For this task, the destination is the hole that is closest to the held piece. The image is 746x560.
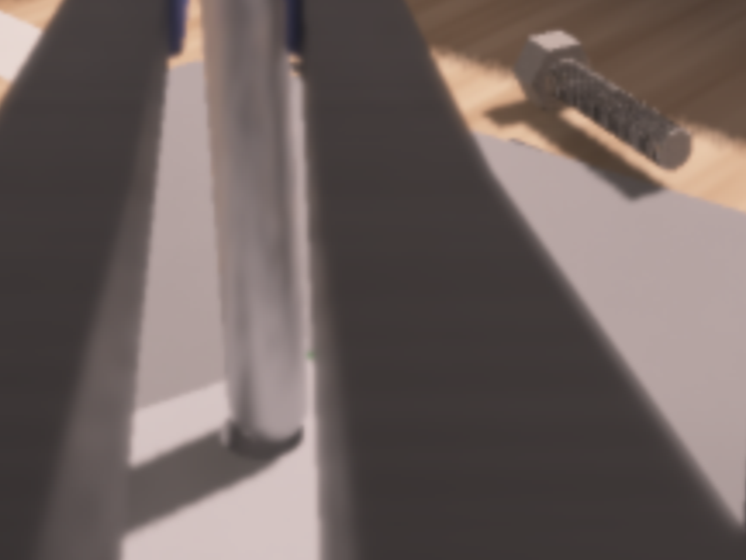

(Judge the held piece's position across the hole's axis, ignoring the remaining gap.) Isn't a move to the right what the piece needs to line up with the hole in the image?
No
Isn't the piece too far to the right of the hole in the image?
Yes
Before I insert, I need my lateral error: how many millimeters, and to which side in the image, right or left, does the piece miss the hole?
1 mm, right
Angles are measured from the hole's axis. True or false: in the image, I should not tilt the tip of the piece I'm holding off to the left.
False
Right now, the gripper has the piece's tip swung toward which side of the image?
Right
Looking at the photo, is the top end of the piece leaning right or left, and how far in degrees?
Left, 3.2°
